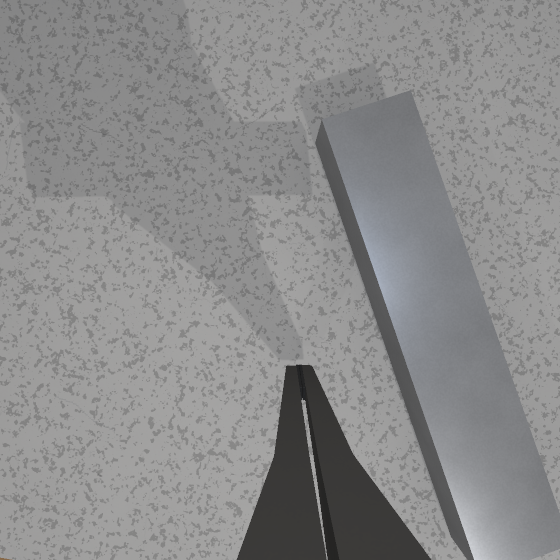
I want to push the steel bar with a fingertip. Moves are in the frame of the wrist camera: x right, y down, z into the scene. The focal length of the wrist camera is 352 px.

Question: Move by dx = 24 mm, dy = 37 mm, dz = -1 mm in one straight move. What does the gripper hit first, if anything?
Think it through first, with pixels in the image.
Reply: Path of the gripper's tip: (298, 370) to (356, 458)
Height above the table: 6 mm to 6 mm
Nothing is in the way.
Answer: Nothing

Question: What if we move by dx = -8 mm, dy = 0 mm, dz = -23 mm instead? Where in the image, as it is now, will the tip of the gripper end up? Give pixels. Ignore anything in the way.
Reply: (278, 387)

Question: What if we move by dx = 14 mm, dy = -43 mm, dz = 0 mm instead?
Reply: (331, 266)
